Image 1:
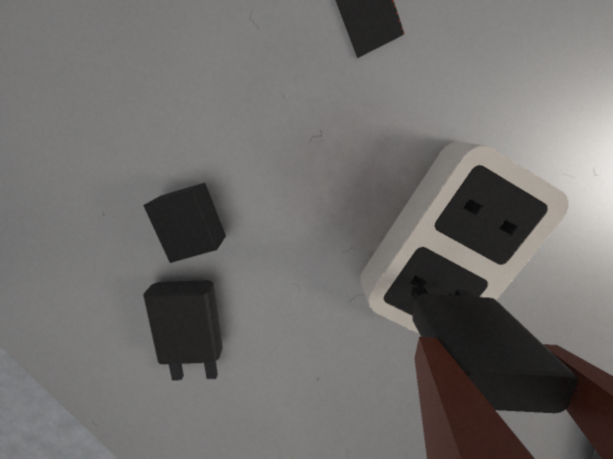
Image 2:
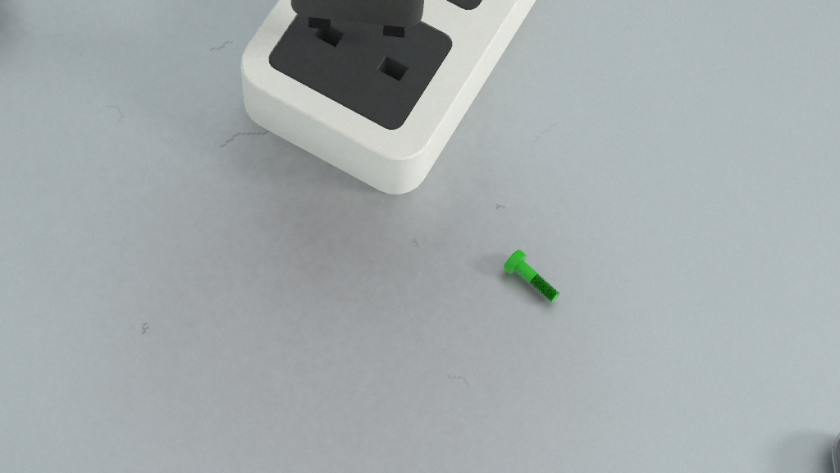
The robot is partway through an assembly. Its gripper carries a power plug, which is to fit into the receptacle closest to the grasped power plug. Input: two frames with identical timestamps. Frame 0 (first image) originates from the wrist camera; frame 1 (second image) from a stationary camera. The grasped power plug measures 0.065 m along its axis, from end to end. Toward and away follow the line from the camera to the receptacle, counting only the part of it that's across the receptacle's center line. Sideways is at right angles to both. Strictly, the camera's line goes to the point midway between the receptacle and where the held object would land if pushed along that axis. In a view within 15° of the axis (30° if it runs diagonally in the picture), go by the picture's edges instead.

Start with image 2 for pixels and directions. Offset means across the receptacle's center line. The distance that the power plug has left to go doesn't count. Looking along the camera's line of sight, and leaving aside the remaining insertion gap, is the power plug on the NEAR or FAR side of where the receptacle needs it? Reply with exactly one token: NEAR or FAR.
FAR

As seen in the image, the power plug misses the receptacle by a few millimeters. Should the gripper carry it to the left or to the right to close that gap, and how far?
To the right, 1.4 mm

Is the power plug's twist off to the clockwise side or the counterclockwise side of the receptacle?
counterclockwise

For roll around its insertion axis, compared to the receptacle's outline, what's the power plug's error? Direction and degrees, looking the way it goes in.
Counterclockwise 24°

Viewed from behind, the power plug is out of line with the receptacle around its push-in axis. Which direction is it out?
Counterclockwise
